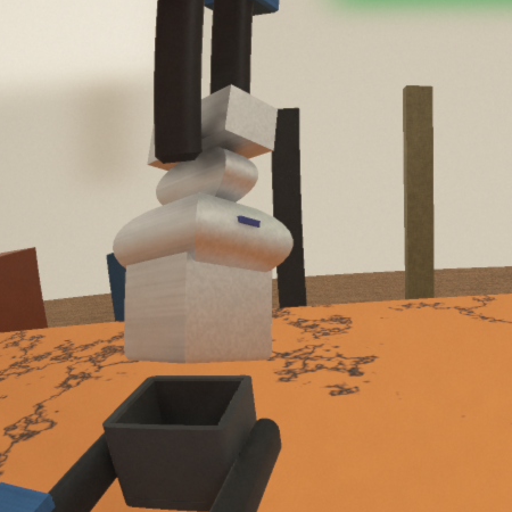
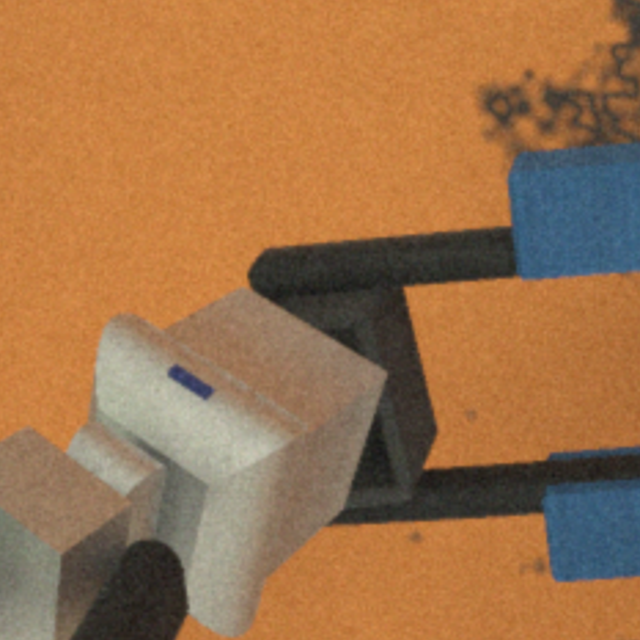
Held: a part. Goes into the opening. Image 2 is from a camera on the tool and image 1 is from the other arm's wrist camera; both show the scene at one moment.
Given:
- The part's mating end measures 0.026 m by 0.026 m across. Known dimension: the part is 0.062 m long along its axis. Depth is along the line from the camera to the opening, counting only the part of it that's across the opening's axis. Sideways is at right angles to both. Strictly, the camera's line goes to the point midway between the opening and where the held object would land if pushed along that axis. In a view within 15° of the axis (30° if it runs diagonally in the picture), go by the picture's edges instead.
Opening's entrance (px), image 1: (180, 399)
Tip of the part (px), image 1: (196, 360)
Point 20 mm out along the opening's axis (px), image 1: (169, 325)
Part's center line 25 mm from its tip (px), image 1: (198, 255)
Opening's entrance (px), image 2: (295, 421)
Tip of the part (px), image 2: (297, 397)
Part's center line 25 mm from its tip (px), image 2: (194, 470)
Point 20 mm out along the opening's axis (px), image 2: (257, 476)
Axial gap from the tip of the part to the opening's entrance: 13.3 mm
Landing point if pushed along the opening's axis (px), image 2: (320, 364)
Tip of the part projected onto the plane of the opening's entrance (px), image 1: (204, 411)

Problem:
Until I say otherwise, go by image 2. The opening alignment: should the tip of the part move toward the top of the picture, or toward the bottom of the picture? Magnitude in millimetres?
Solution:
10.1 mm down

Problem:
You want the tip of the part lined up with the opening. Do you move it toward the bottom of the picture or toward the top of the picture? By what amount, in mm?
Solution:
10.1 mm down

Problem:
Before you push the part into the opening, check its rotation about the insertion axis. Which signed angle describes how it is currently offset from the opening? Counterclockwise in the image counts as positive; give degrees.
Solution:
-33.1°

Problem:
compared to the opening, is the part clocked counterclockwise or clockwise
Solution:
clockwise

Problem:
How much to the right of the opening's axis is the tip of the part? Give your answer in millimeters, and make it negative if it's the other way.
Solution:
5.3

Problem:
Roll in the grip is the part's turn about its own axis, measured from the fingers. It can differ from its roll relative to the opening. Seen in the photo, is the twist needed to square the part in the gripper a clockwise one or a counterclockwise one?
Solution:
It's a counterclockwise twist.

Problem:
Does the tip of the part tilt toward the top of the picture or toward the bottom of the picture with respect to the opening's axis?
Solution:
Up

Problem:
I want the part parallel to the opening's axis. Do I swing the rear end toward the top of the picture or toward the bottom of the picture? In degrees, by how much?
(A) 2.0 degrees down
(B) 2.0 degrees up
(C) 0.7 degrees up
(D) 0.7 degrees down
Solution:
B

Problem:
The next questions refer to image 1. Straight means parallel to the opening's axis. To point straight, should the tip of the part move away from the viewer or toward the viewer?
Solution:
away
